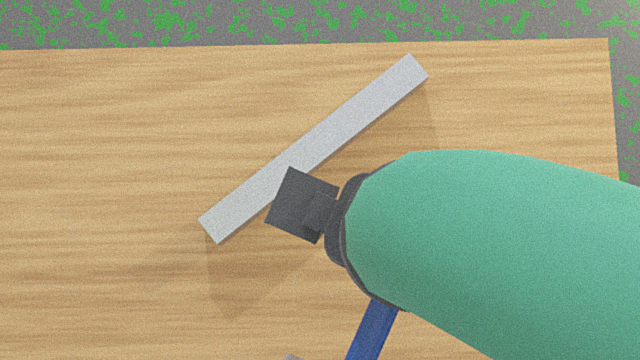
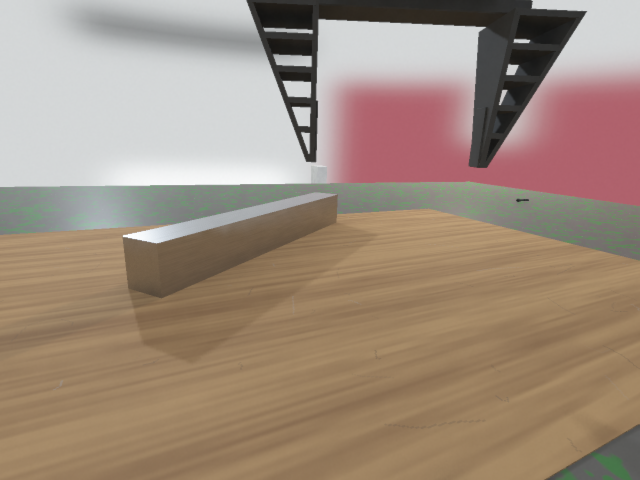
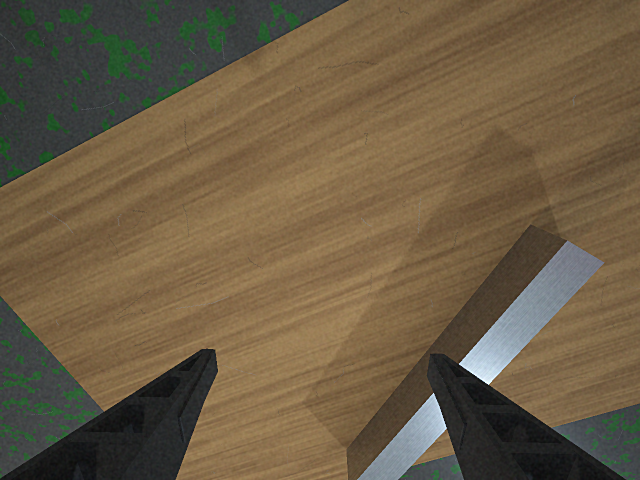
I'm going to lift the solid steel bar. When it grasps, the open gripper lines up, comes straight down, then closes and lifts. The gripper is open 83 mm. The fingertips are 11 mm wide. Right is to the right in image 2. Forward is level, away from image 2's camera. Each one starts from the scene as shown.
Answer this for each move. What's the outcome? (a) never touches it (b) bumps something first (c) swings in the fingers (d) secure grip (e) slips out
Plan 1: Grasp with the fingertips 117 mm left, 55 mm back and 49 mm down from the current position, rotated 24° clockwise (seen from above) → a
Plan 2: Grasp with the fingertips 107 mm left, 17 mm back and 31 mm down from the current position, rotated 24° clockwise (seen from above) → a
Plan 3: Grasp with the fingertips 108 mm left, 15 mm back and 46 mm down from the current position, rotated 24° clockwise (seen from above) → c
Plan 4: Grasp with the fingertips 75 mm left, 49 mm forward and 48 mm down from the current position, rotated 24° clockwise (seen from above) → d
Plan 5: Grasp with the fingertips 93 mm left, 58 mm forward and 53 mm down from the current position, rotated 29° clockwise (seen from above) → d
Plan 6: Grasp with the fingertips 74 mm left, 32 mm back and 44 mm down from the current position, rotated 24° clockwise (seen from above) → b
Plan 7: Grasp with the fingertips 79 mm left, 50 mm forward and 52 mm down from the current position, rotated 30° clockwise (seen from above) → d
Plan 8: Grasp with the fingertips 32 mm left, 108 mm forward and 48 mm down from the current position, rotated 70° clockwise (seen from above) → c
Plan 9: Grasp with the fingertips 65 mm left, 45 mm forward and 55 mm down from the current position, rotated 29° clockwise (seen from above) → d
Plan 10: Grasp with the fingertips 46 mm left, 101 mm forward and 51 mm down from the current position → c
